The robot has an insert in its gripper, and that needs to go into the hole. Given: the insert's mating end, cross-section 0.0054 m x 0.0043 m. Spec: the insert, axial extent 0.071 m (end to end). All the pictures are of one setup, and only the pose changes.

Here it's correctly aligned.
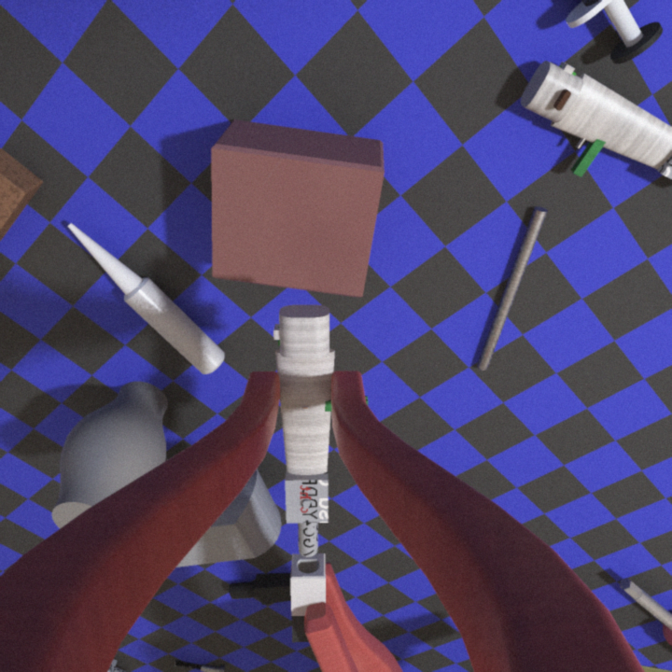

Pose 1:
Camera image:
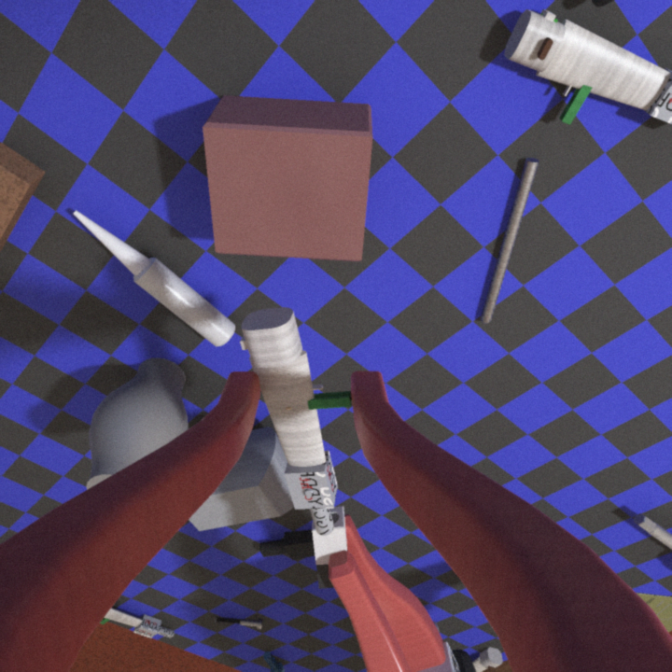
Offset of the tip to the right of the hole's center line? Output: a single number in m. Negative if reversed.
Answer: -0.001
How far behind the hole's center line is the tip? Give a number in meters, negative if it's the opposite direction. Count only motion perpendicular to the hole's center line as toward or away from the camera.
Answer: -0.005
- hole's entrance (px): [328, 517]
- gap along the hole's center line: 0.001 m

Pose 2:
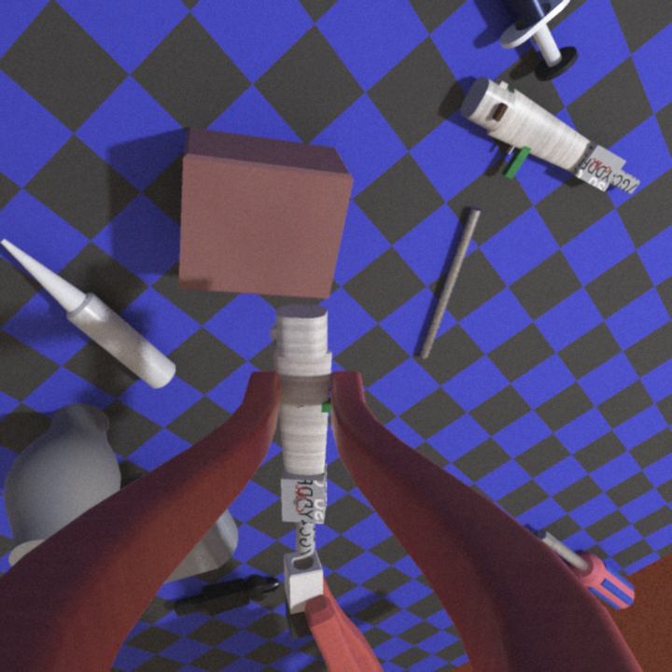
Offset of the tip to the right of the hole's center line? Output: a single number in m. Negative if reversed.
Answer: 0.001
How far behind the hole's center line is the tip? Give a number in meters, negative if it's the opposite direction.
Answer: -0.004
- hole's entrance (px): [302, 561]
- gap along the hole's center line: 0.007 m

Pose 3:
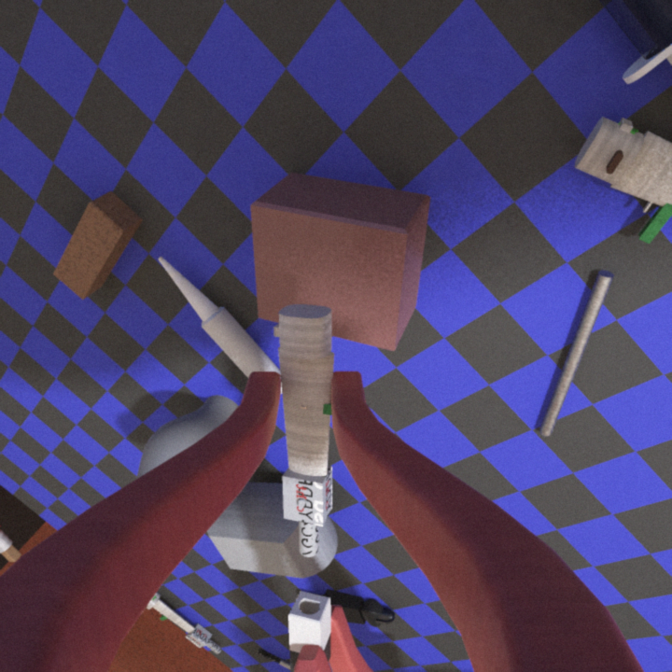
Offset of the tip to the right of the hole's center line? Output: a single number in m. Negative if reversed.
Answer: 0.000
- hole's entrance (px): [309, 605]
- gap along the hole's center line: 0.020 m

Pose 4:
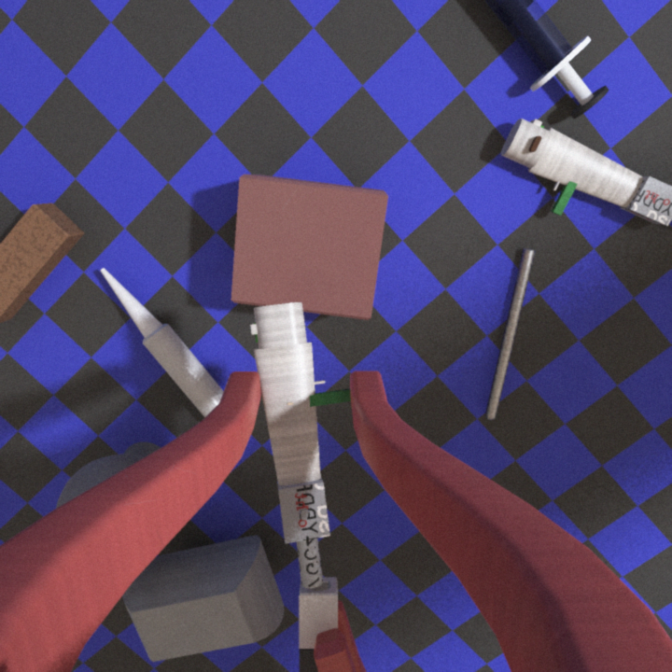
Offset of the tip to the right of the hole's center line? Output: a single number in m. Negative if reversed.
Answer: -0.002
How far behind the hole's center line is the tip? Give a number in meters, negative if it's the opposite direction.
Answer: -0.004
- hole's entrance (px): [318, 585]
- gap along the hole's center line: 0.002 m

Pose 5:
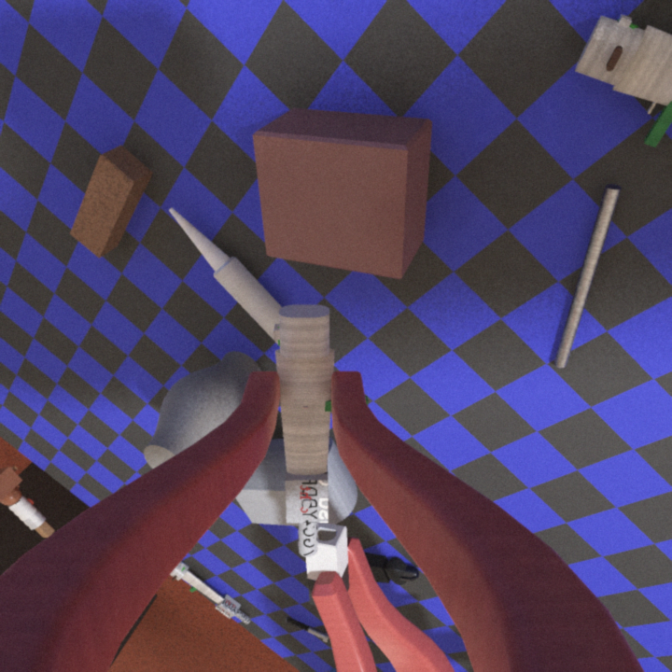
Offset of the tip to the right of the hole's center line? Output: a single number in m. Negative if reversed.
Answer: -0.005
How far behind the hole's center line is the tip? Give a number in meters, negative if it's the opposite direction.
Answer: -0.008
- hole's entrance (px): [325, 533]
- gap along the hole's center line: 0.001 m

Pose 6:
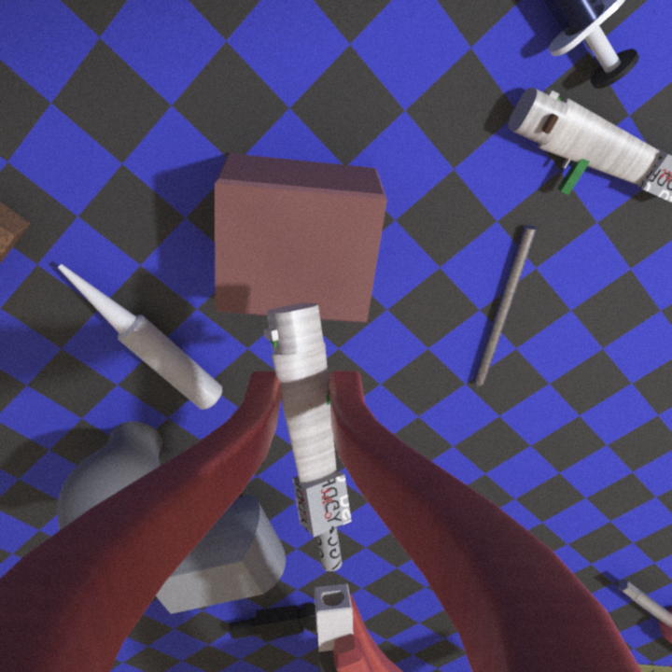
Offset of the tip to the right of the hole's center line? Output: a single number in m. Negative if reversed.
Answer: 0.000
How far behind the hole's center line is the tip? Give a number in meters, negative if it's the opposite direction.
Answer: -0.002
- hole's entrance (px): [332, 597]
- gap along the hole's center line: 0.013 m

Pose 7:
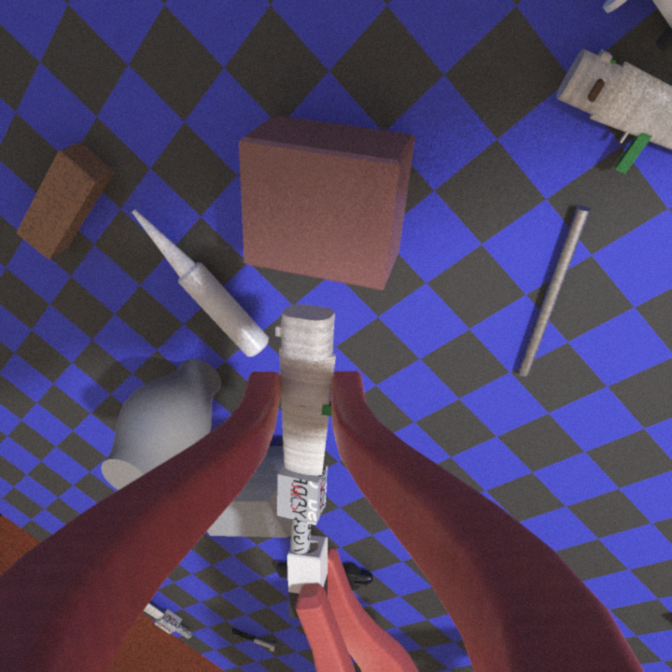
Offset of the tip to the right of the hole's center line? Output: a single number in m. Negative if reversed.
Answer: -0.002
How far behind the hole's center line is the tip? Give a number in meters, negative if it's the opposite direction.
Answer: -0.005
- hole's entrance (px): [307, 545]
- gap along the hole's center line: 0.003 m
